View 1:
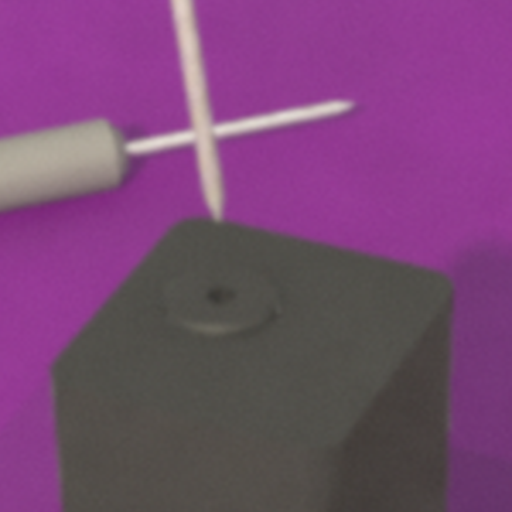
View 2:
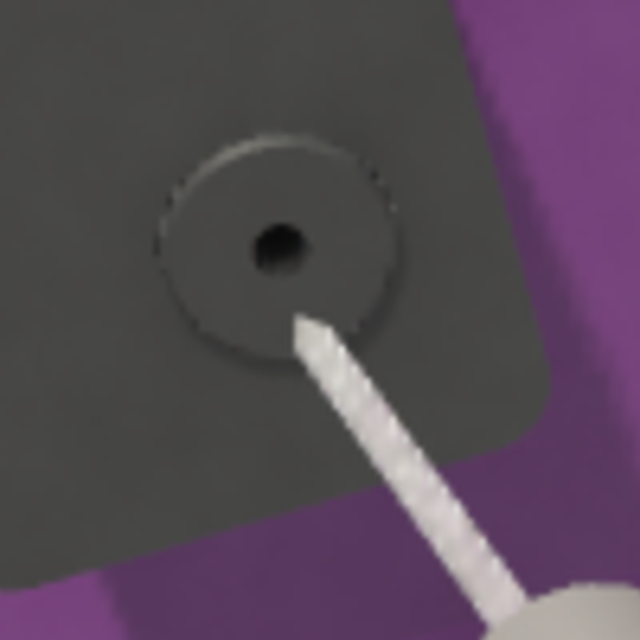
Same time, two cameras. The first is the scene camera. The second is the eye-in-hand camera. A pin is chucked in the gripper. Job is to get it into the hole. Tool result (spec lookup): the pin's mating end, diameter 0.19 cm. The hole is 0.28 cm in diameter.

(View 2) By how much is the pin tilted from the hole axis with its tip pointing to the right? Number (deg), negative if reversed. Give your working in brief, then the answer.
Tip at (298, 319)
30 mm back along its center line: (506, 609)
If it were straight, that would be at (377, 615)
The difference has a component of 127.1 px to the right
At about 25.79 px/mm, that's 127.1 / 25.79 = 4.9 mm
Its rear end leans asin(4.9 / 30) = 9° that way, so its tip points to the left
Answer: -9

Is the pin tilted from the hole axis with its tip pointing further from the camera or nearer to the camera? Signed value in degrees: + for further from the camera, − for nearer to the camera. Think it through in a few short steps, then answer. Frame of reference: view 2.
Tip at (298, 319)
30 mm back along its center line: (506, 609)
If it were straight, that would be at (377, 615)
The difference has a component of 34.6 px further from the camera
At about 22.93 px/mm, that's 34.6 / 22.93 = 1.5 mm
Its rear end leans asin(1.5 / 30) = 3° that way, so its tip points nearer to the camera
Answer: -3

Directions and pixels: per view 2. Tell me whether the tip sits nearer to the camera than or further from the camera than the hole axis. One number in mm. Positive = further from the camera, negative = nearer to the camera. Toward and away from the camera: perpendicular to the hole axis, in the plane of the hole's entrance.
0.0
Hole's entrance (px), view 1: (221, 295)
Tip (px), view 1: (218, 220)
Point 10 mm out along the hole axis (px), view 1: (218, 207)
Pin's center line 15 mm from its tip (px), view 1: (194, 75)
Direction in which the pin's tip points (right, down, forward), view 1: [0.18, 0.80, 0.58]
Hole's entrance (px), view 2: (280, 251)
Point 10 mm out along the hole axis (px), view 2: (302, 331)
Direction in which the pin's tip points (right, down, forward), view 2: [-0.33, -0.32, 0.89]
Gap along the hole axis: 8.5 mm
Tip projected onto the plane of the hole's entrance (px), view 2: (280, 251)
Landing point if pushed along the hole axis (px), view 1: (221, 294)

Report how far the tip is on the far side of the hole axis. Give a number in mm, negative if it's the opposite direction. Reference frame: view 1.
0.0

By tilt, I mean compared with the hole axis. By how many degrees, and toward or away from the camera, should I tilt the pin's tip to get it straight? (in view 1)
7 degrees, away from the camera.

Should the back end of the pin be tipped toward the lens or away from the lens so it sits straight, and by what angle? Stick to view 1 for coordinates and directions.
Toward the lens, 7°
